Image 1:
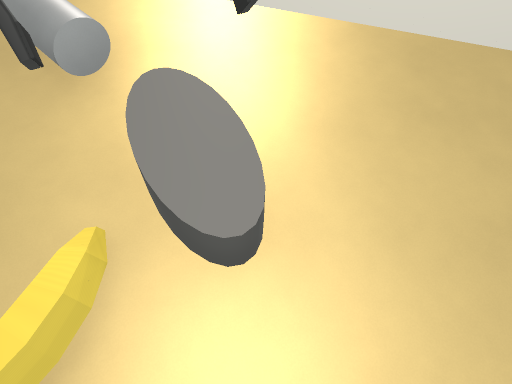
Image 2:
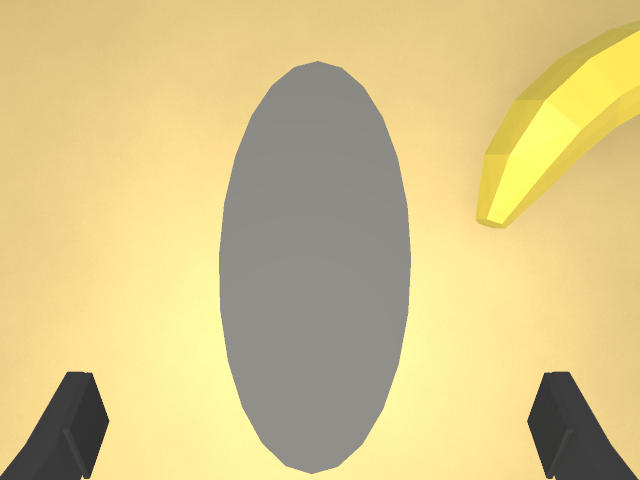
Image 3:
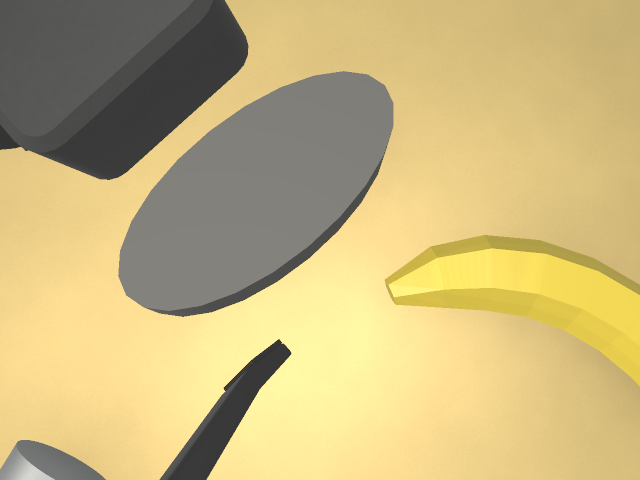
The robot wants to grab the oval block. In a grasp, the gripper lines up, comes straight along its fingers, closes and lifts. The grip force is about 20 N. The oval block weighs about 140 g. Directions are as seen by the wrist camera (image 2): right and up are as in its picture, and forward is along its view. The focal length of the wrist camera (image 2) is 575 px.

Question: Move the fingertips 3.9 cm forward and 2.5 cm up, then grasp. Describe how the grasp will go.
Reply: It's held firmly, and lifts cleanly.

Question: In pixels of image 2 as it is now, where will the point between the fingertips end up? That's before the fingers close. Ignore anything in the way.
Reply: (320, 276)

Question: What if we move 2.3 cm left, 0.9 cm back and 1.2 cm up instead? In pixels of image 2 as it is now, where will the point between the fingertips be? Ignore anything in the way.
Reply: (206, 350)

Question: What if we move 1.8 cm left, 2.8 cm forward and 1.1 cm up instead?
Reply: (251, 328)

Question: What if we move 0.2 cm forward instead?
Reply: (318, 395)

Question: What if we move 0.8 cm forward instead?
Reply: (318, 387)

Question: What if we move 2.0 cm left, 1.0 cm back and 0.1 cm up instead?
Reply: (221, 404)

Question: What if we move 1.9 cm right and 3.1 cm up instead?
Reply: (402, 256)

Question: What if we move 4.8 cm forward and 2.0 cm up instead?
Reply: (318, 287)
